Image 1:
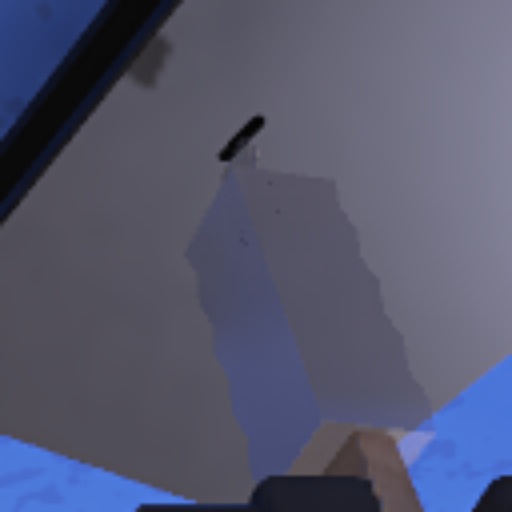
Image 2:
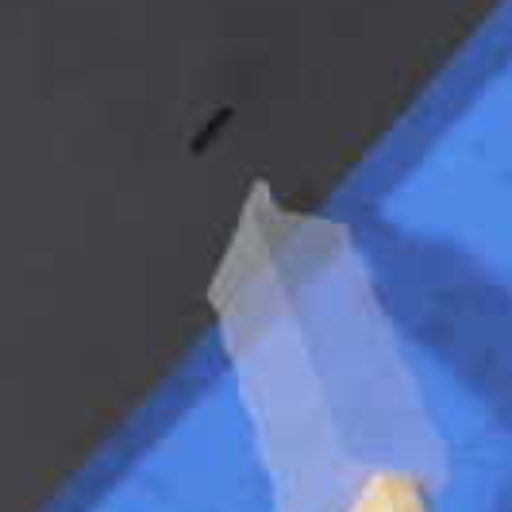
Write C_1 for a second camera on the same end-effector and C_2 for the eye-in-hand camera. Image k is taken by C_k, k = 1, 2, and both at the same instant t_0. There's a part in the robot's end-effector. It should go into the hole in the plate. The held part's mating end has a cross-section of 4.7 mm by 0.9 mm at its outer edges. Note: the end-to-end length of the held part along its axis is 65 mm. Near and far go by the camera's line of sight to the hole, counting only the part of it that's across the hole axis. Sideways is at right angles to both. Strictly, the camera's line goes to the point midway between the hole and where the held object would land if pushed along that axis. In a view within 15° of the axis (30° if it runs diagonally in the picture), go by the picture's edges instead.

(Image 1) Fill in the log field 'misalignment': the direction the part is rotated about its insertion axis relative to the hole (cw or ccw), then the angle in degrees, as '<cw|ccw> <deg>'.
ccw 17
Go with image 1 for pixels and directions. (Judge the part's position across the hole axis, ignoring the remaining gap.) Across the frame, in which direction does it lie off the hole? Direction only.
left
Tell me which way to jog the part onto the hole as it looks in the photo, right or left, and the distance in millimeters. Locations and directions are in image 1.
Right, 0.9 millimeters
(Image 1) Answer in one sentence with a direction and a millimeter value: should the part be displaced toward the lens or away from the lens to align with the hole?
It should be displaced 3.4 mm away from the lens.
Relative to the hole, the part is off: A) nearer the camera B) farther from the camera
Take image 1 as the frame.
A
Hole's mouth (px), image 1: [241, 138]
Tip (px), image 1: [236, 157]
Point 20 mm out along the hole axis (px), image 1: [300, 295]
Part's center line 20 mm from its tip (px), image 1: [297, 325]
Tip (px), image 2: [252, 199]
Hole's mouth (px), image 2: [212, 131]
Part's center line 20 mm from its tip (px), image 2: [318, 368]
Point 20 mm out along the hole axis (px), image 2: [274, 286]
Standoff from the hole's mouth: 0.0060 m
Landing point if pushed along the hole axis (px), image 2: [235, 157]
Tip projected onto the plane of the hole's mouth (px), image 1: [220, 114]
